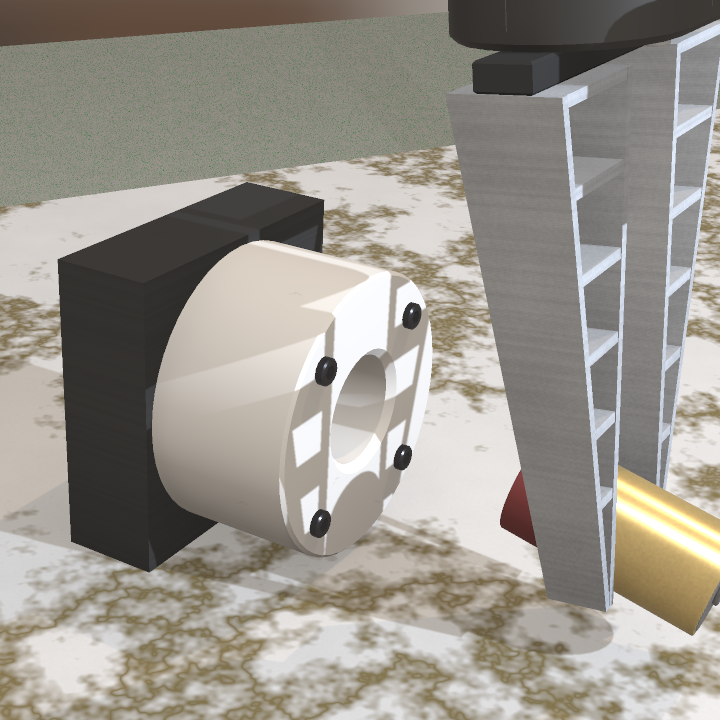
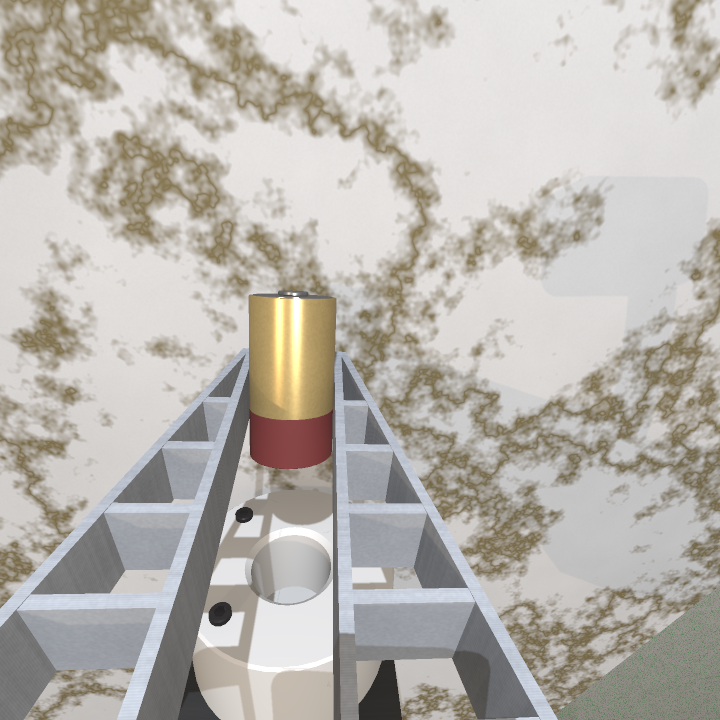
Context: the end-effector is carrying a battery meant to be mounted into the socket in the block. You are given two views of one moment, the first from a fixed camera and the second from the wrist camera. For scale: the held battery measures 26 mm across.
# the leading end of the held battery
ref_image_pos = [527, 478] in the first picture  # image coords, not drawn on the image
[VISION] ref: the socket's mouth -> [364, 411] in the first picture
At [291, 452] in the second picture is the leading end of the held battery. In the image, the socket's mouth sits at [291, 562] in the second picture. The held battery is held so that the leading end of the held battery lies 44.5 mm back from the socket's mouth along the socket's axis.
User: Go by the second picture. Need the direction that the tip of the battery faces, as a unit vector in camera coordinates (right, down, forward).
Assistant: [-0.04, 0.98, 0.19]
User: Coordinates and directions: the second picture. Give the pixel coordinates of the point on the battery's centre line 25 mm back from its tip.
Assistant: [292, 376]
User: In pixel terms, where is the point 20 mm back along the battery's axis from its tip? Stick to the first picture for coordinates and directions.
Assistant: [602, 520]
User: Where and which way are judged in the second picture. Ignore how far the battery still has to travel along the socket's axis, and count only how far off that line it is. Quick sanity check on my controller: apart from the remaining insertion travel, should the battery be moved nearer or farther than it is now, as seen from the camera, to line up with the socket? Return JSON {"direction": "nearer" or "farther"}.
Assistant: {"direction": "nearer"}
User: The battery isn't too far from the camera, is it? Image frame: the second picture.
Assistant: Yes, it is.
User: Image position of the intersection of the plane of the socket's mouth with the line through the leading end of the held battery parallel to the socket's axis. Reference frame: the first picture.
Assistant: [364, 428]
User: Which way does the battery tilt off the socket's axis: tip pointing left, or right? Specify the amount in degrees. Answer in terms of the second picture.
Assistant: 1° left
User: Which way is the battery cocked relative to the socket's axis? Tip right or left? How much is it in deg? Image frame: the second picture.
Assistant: 1° left
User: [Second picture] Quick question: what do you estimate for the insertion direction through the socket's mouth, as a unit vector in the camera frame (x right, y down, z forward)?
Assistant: [-0.07, 0.91, 0.41]
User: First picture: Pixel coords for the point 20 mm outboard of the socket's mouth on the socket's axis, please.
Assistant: [435, 433]
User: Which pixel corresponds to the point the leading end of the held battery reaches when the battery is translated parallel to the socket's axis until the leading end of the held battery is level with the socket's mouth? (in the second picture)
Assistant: [291, 551]
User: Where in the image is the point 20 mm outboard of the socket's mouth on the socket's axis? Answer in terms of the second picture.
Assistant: [291, 520]
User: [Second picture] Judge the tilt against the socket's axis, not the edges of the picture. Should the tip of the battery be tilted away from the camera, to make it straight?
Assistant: Yes
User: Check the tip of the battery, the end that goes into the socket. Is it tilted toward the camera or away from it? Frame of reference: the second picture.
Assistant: Toward the camera
